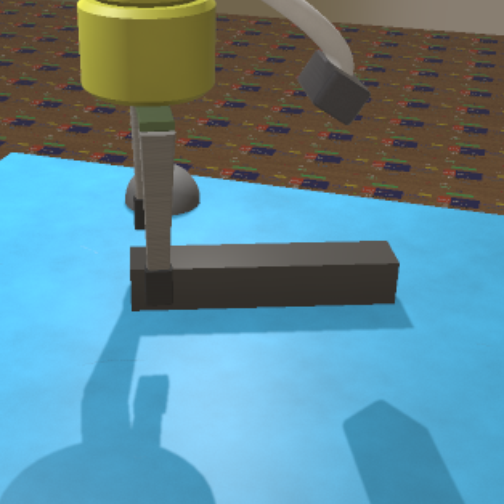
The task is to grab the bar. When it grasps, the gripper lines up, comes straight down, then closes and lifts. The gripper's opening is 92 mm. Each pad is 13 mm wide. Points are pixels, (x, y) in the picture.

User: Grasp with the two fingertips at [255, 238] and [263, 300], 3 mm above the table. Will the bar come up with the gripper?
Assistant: No.
